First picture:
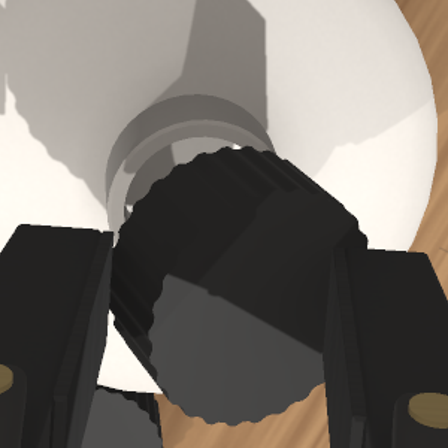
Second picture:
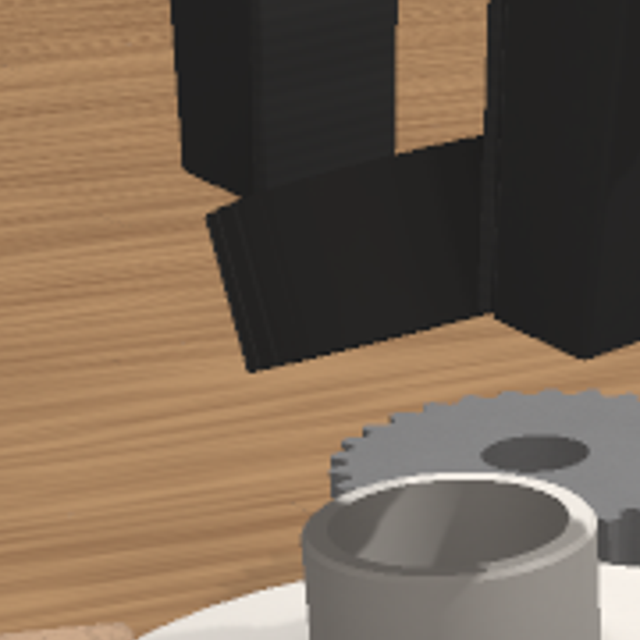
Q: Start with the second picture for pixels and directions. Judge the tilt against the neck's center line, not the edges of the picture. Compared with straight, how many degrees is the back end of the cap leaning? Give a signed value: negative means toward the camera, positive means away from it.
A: +17°
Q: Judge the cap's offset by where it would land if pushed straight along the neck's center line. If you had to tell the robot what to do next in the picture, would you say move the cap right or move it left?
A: I'd say move it right.
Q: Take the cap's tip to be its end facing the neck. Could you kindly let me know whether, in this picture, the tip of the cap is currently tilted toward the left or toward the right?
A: The tip is tilted toward the right.
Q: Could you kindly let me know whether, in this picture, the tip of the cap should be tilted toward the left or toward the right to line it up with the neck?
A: The tip should be tilted toward the left.
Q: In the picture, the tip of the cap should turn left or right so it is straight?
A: left
